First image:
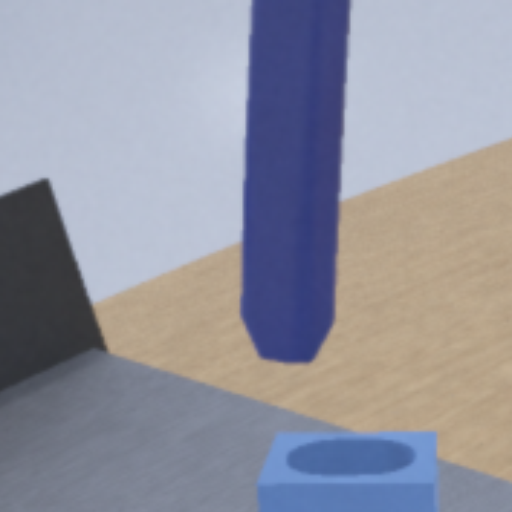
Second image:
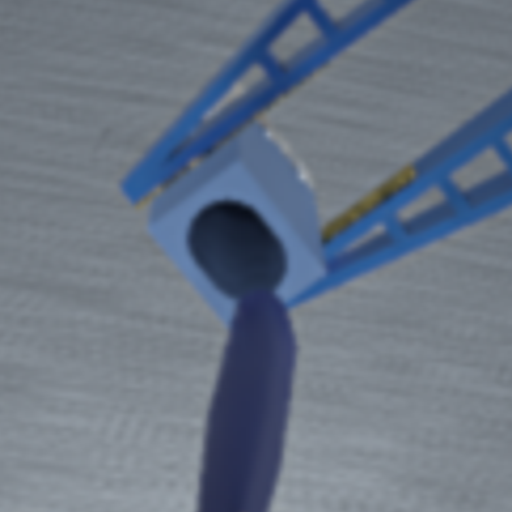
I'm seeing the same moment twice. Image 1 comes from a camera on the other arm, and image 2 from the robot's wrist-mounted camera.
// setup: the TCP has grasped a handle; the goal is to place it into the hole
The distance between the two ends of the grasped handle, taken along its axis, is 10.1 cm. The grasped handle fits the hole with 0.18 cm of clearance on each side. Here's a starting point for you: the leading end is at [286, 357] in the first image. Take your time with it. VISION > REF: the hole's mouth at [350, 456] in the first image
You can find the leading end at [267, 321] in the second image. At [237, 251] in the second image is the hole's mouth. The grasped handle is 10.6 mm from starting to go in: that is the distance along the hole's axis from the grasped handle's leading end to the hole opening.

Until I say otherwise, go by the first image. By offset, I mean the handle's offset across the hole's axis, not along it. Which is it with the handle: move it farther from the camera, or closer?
Move it closer to the camera, 1 mm.

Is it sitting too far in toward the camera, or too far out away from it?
Too far out away from it

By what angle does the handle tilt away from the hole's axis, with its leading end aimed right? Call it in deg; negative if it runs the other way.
-5

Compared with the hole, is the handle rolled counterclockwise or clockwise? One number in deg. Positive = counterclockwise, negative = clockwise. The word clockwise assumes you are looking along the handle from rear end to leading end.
-22
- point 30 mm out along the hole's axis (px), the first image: [339, 162]
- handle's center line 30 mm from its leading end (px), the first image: [298, 52]
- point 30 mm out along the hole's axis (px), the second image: [237, 339]
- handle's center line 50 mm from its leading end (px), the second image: [233, 498]
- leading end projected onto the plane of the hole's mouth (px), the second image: [266, 291]
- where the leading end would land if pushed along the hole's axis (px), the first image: [292, 455]

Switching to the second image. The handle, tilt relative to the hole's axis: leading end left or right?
right

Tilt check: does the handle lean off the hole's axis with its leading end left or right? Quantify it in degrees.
right, 4°
